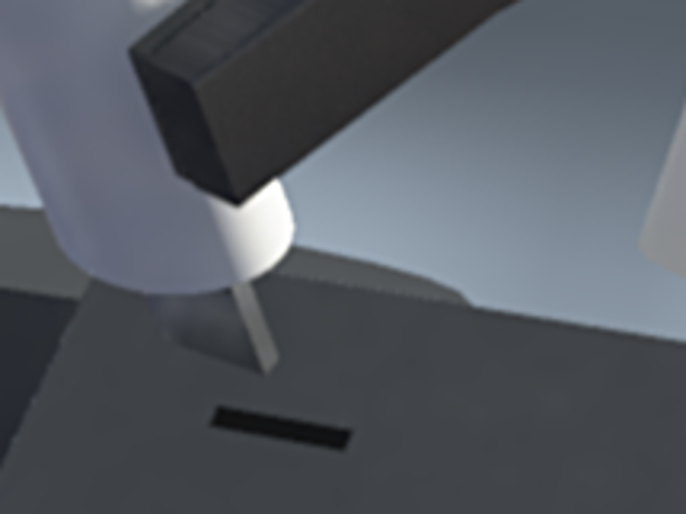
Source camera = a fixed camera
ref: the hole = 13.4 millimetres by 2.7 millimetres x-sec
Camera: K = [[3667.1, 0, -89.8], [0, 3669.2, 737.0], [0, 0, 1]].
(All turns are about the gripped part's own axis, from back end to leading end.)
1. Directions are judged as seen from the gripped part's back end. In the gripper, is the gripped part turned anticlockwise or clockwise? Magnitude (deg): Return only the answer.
anticlockwise, 8.4°
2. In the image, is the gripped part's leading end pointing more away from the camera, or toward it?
away
